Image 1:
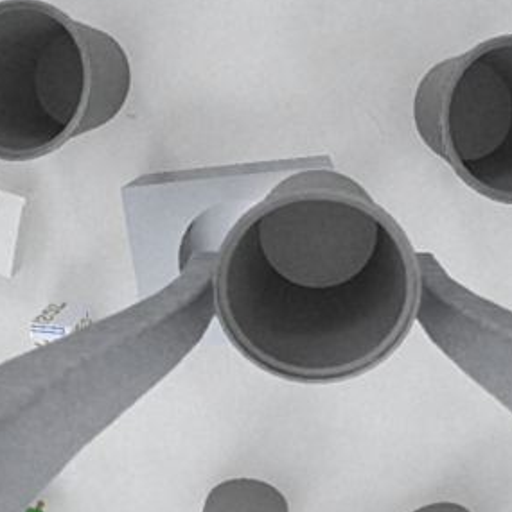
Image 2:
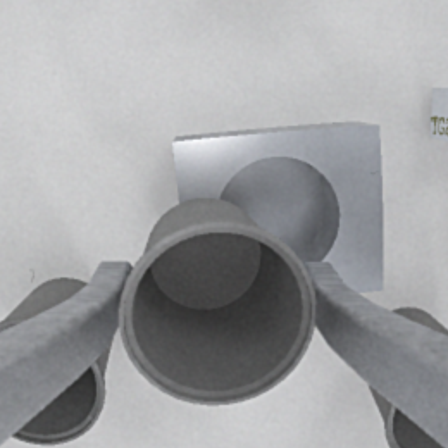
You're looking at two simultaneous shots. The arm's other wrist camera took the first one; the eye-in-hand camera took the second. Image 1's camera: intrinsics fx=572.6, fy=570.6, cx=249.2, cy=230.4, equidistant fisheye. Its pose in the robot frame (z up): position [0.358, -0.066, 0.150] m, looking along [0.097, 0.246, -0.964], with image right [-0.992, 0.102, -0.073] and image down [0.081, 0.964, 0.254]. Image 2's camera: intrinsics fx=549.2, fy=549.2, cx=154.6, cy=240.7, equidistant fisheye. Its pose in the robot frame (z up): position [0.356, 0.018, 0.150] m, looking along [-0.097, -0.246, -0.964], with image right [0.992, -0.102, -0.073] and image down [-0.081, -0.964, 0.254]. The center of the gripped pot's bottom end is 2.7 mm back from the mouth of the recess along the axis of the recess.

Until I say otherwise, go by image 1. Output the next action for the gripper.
Tilt the gripped pot's back end 3 deg right, pivoting on its leading end. Shift the gripped pot 20 mm left and 12 mm away from the camera. Then slide it straight in.
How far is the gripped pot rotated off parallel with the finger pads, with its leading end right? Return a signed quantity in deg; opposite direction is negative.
3
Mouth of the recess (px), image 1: (241, 262)
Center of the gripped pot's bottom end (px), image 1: (318, 231)
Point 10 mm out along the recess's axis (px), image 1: (238, 274)
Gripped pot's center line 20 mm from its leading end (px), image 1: (317, 252)
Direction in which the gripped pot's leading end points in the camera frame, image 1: [0.12, -0.25, 0.96]
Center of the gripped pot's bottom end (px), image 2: (205, 256)
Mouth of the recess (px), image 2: (278, 220)
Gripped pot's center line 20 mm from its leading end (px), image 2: (210, 278)
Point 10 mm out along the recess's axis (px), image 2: (284, 228)
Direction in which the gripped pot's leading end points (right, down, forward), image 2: [0.02, -0.25, 0.97]
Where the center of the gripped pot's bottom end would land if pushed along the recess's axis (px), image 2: (204, 253)
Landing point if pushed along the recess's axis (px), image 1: (317, 228)
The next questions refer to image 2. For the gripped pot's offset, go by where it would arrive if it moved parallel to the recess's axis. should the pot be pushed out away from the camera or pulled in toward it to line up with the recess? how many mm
pulled in toward the camera, 3 mm
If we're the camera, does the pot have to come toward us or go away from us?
toward us
